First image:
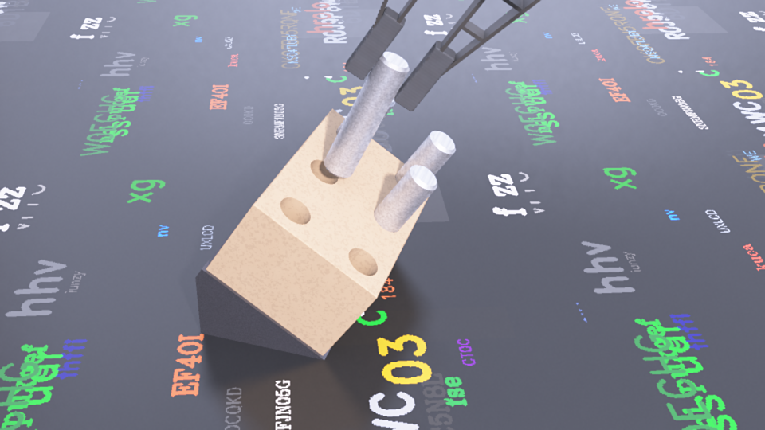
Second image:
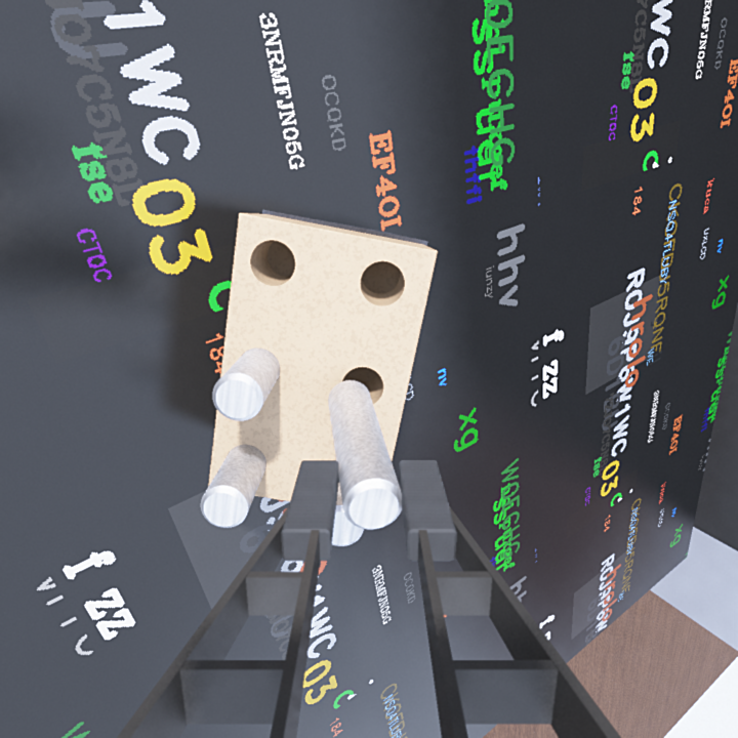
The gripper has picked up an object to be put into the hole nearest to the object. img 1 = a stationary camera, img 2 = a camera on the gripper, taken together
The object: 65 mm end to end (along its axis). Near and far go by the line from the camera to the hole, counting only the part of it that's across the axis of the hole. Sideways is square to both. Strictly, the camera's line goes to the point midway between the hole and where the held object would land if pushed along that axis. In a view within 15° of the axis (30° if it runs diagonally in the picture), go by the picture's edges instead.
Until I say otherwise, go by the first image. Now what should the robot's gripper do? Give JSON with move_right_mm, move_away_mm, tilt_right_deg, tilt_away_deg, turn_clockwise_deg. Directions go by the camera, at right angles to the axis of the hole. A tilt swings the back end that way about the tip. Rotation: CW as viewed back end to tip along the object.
{"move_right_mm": -4.2, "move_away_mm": -4.4, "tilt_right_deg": 9, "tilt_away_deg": -5, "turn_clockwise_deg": 0}
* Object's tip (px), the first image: x=337, y=169
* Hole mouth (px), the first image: x=324, y=171
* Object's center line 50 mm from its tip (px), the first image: x=381, y=87
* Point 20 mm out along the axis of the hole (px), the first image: x=345, y=144
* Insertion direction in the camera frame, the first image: [-0.54, 0.62, 0.56]
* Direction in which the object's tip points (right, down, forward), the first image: [-0.44, 0.75, 0.50]
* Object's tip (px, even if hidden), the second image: x=348, y=398
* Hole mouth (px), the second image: x=362, y=387
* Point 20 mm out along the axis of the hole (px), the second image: x=361, y=405
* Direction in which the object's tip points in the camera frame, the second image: [-0.13, -0.38, 0.92]
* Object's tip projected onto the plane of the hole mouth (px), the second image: x=349, y=395
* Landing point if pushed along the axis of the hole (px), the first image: x=334, y=173
